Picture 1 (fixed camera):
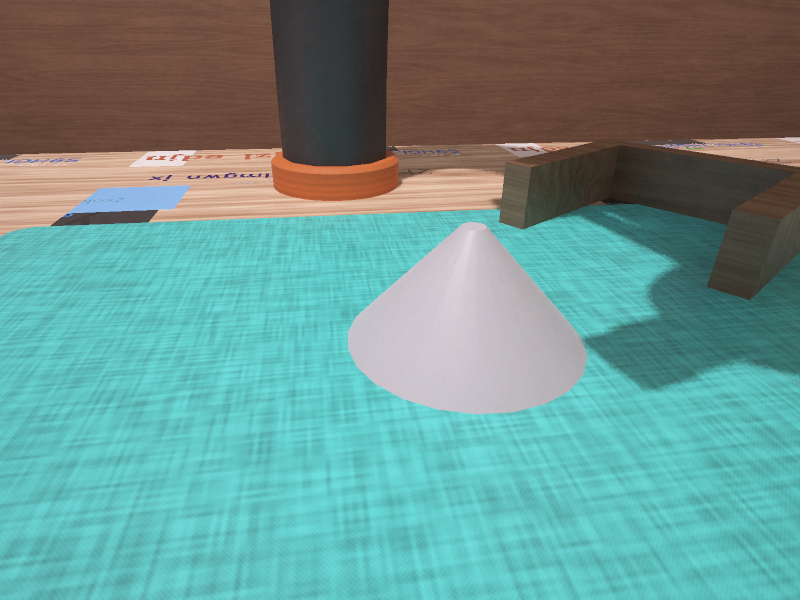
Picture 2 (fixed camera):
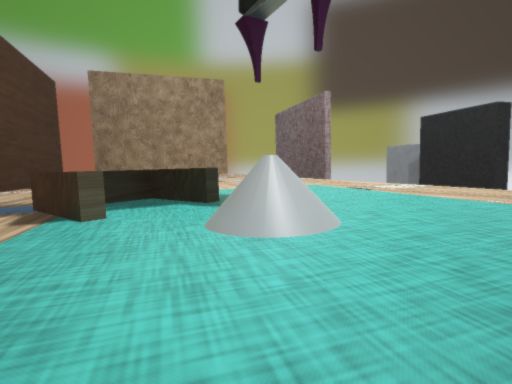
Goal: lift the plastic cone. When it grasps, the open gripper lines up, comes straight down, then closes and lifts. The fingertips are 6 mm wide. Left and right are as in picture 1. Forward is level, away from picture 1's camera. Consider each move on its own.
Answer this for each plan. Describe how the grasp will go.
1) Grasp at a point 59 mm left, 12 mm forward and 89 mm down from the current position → It slips out of the fingers as they lift.
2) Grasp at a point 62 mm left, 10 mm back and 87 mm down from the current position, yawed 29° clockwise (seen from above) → The fingers miss it, and close on air.
